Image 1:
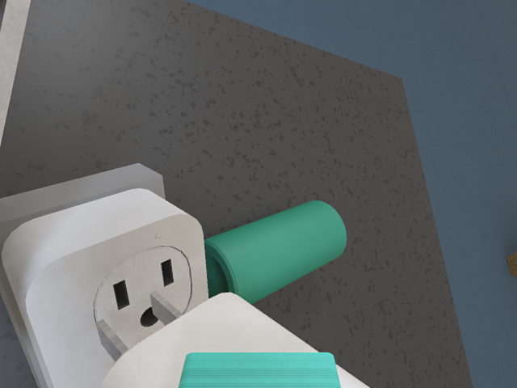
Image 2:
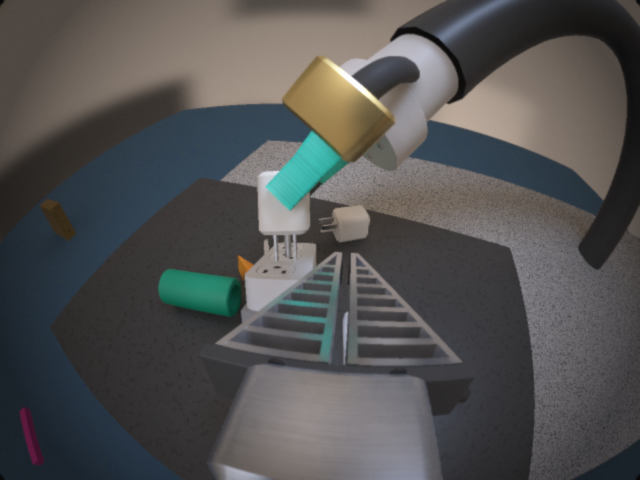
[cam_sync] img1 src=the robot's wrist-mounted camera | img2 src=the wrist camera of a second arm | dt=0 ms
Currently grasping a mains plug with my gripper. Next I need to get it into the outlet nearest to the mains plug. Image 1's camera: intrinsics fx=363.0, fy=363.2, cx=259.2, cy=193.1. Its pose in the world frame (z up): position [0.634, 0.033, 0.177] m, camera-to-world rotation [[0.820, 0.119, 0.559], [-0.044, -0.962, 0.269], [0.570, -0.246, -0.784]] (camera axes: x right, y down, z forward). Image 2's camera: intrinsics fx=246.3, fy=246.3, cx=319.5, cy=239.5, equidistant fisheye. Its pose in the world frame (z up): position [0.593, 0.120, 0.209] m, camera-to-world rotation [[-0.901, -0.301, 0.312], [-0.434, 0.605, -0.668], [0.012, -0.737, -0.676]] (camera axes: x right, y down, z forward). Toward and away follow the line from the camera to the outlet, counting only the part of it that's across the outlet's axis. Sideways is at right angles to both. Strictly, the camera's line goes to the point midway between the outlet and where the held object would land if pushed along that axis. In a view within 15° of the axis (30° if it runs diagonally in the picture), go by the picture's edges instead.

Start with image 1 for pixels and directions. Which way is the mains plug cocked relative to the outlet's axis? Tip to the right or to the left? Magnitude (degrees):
left, 2 deg
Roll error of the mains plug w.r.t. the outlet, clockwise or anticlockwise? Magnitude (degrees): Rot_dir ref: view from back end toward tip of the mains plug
0 deg
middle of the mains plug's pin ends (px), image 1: (132, 332)
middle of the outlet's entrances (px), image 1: (148, 299)
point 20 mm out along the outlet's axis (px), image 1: (191, 343)
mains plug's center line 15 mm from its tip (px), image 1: (167, 371)
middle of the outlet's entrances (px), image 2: (275, 269)
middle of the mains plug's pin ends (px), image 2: (287, 259)
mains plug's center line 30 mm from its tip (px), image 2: (285, 215)
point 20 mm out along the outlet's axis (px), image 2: (275, 241)
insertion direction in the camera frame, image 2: [-0.02, 0.99, 0.16]
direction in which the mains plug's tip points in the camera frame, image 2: [0.02, 0.99, 0.15]
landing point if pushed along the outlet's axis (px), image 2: (287, 270)
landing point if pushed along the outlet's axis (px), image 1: (117, 314)
